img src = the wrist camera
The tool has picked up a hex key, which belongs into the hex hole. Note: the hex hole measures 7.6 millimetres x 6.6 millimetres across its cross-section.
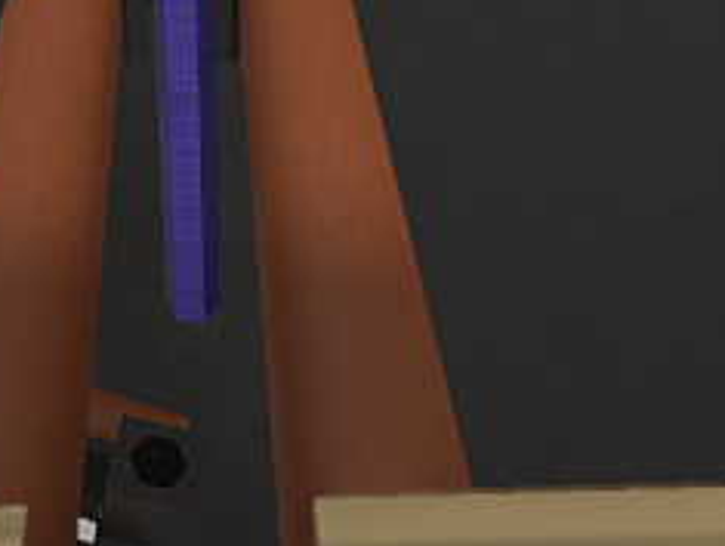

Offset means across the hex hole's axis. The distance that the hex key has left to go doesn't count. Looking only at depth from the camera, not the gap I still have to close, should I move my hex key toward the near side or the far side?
Toward the near side.

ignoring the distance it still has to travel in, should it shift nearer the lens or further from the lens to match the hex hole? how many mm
nearer the lens, 7.3 mm

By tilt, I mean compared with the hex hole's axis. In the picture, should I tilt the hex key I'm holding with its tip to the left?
Yes

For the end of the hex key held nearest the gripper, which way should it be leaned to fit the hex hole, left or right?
right

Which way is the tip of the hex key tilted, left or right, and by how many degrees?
Right, 12 degrees
